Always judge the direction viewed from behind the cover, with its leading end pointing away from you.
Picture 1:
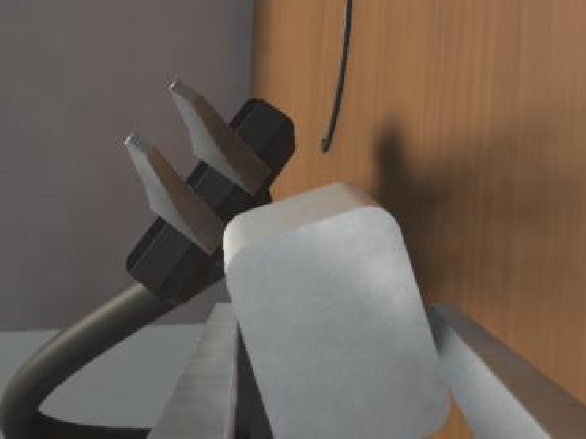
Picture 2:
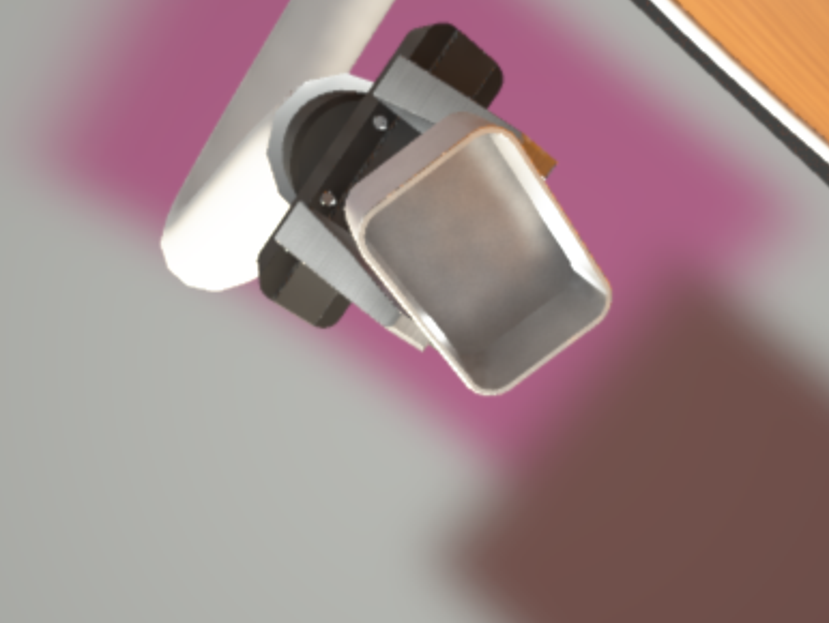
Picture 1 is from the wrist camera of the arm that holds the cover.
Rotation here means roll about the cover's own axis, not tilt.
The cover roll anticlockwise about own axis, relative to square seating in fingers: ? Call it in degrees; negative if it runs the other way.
17
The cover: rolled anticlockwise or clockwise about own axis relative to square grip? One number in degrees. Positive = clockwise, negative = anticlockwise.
-17
